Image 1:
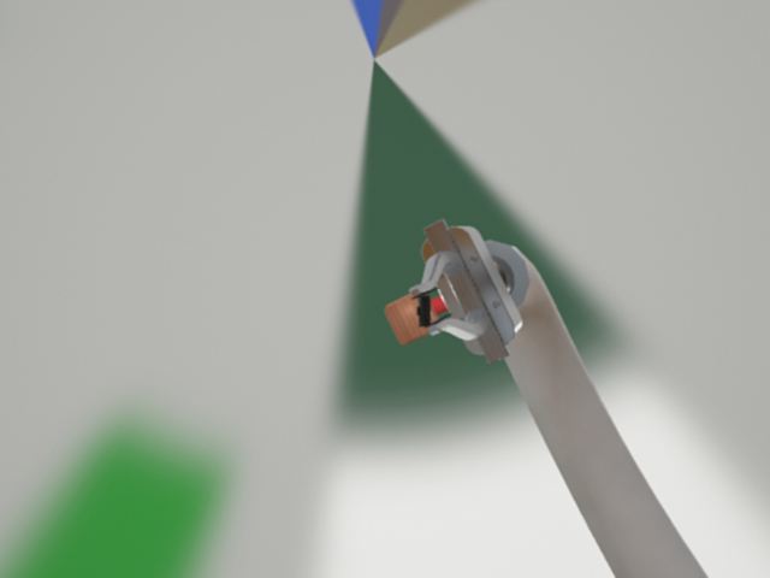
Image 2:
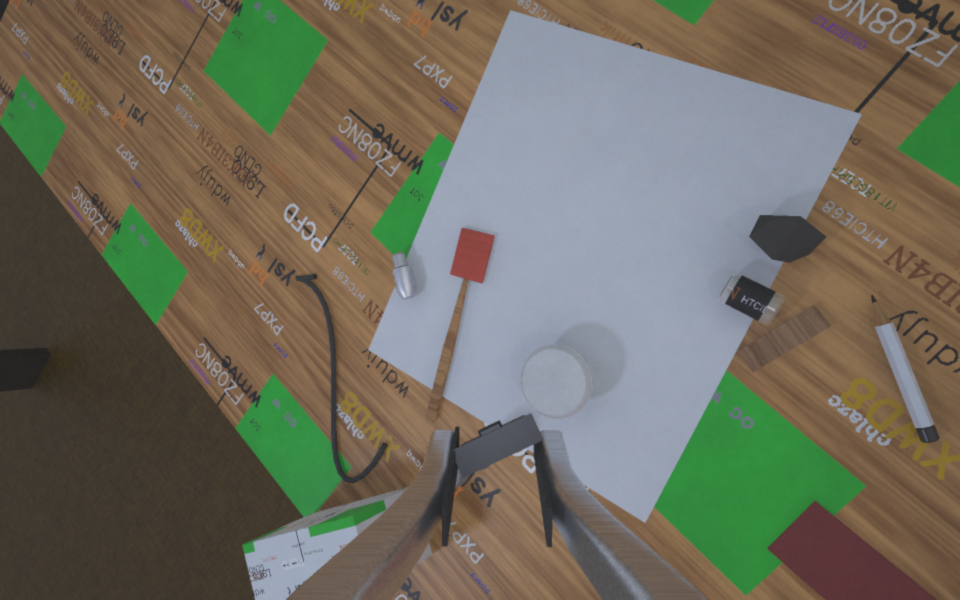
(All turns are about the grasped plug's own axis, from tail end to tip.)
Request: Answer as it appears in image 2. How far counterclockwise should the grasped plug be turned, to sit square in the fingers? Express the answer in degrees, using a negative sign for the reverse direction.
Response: -25
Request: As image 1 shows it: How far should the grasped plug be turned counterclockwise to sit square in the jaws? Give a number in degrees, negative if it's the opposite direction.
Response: 25
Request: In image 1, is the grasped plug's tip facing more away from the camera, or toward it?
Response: Toward
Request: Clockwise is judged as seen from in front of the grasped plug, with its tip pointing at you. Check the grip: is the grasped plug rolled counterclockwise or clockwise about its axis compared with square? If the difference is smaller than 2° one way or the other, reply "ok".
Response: Clockwise
